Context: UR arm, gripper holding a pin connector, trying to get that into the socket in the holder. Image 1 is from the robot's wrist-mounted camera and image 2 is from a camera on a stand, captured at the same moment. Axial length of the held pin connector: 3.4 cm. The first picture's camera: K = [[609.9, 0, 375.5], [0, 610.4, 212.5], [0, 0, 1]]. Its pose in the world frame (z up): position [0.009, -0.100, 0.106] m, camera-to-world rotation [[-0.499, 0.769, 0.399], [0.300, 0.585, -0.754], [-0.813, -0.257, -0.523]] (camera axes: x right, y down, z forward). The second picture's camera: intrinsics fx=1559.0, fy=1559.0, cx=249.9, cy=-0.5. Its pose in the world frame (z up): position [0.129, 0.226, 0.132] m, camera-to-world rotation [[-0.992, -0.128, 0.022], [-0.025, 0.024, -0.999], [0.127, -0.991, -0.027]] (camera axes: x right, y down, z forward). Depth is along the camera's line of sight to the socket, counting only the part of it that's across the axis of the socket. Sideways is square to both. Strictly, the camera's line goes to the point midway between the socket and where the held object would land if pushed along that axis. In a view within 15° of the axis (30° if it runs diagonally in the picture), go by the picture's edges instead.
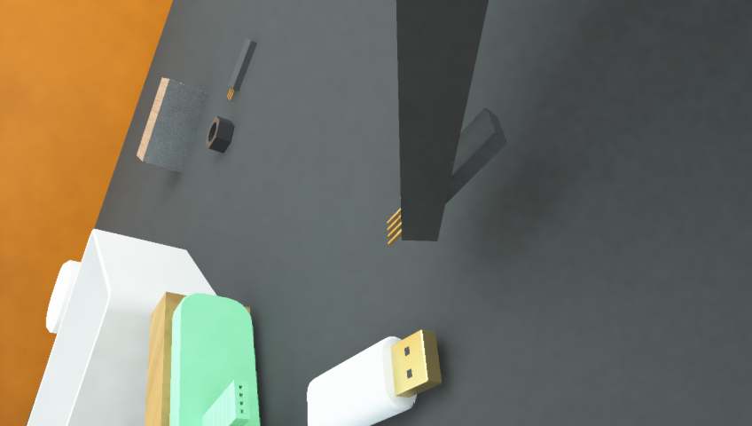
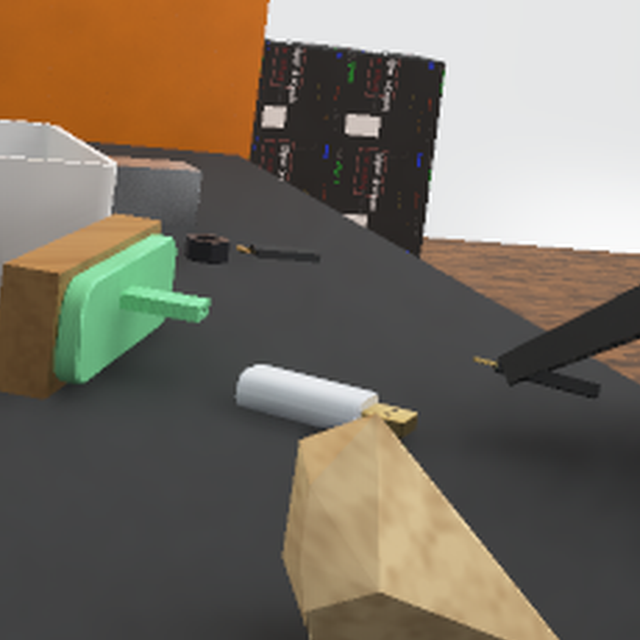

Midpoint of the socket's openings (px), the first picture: (241, 399)
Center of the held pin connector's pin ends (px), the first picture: (389, 233)
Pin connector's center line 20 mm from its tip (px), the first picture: (449, 172)
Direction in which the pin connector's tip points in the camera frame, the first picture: [-0.61, 0.65, 0.45]
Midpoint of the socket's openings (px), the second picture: (204, 310)
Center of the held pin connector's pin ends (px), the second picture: (473, 358)
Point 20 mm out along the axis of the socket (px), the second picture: (272, 323)
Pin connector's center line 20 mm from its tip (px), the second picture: (546, 378)
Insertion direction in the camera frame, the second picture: [-0.97, -0.13, 0.21]
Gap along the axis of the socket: 76.3 mm
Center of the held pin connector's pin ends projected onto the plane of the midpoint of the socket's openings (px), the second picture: (204, 310)
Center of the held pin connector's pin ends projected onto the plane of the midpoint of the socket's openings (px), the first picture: (241, 399)
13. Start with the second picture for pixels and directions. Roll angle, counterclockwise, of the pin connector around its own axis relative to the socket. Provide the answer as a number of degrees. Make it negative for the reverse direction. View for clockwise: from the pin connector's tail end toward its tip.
-16
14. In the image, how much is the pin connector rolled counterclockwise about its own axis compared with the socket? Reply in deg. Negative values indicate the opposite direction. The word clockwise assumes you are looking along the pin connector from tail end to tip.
-16
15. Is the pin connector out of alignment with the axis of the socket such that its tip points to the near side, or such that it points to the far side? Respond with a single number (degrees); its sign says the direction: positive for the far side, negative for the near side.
-4
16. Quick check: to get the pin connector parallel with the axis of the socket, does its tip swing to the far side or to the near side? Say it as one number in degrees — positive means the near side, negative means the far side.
-4
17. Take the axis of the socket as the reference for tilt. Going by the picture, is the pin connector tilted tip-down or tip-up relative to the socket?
tip-up
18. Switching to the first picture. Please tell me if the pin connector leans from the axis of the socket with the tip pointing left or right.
Left
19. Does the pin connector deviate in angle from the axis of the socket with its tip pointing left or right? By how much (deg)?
Left, 2°
